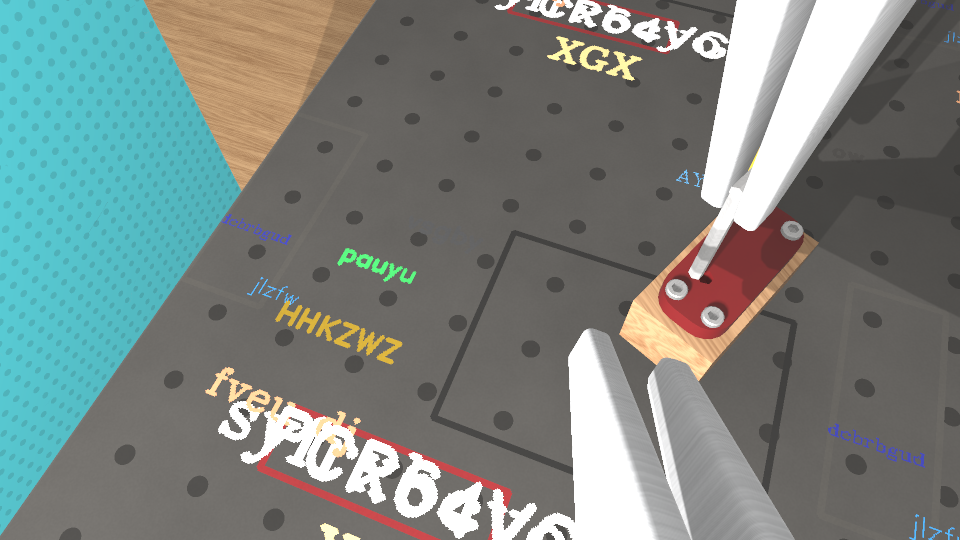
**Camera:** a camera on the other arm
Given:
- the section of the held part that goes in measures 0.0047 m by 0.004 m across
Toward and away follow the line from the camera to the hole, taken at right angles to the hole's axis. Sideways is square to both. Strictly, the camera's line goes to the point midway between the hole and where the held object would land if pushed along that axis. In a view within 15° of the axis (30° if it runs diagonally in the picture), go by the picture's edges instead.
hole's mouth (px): x=705, y=277
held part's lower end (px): x=695, y=273
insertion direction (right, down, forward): [0.00, 0.50, 0.87]
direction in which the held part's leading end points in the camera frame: [0.00, 0.50, 0.87]
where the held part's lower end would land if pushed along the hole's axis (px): x=694, y=276

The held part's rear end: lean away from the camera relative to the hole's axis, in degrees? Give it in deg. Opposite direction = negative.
0

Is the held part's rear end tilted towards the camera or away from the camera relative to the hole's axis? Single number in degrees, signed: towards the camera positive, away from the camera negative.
0

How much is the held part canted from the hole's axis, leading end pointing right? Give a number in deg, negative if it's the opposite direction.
0

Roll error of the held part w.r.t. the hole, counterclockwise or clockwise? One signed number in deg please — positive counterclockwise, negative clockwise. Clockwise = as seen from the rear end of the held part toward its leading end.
-1
